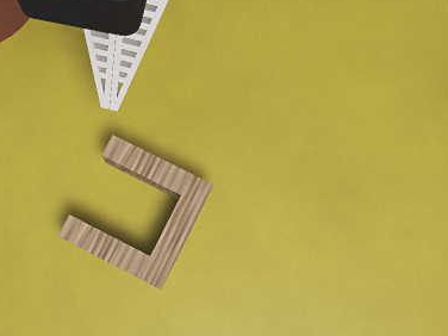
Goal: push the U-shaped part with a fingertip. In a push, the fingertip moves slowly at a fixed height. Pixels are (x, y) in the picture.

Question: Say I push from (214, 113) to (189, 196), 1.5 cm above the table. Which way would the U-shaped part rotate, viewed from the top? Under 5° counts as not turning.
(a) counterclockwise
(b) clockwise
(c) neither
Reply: b
